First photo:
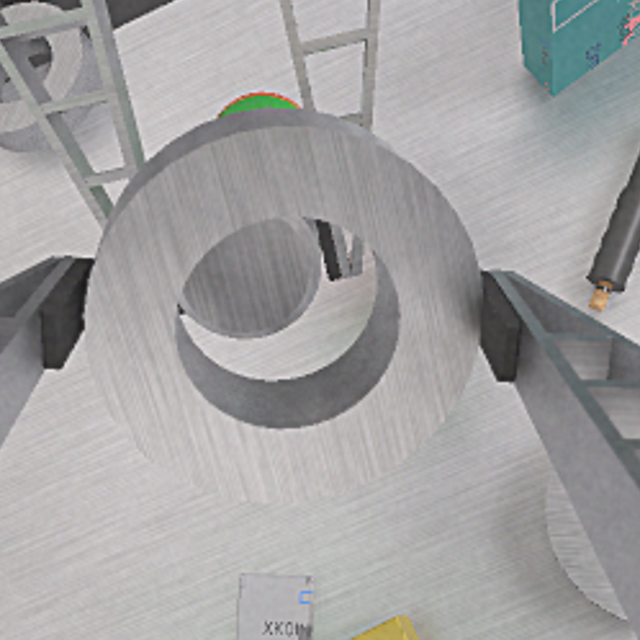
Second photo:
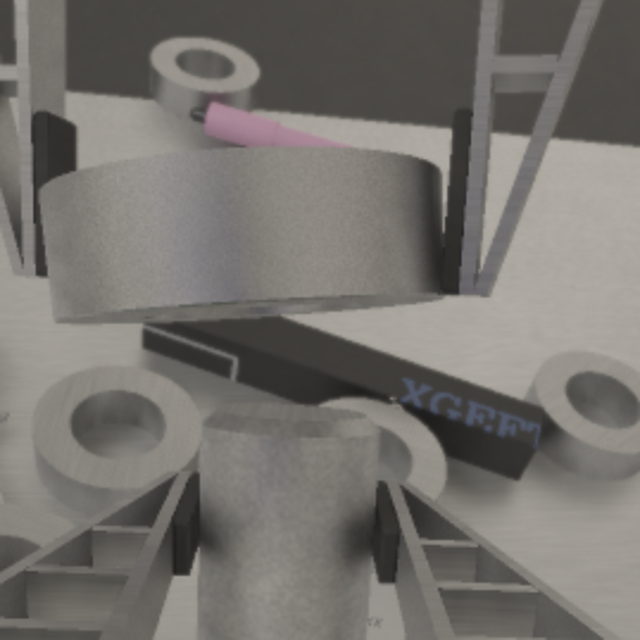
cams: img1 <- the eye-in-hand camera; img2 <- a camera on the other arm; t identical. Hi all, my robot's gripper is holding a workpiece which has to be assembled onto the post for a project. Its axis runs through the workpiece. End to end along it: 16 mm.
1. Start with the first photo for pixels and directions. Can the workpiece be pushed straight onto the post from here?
No. Tilt the workpiece's back end 6.5 degrees left, pivoting on its leading end. Shift the workpiece 6 mm left and 3 mm away from the camera. Then guide it straight on.
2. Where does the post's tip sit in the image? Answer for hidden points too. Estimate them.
[243, 270]
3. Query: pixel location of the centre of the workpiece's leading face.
[277, 287]
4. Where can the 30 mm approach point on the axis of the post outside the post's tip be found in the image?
[231, 342]
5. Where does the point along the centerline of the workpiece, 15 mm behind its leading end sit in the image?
[288, 324]
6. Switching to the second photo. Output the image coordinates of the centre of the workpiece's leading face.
[252, 311]
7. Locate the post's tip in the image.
[291, 411]
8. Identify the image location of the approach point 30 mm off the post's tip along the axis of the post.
[301, 189]
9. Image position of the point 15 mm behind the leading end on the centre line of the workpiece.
[243, 198]
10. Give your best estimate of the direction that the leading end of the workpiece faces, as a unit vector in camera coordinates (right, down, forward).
[0.06, 0.98, 0.19]
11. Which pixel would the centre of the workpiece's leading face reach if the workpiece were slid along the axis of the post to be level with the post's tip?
[248, 409]
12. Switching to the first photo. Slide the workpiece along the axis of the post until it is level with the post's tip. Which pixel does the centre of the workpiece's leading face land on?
[279, 259]
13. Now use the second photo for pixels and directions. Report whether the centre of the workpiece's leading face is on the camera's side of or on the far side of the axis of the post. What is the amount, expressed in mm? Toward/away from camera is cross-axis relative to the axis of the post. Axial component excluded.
0 mm
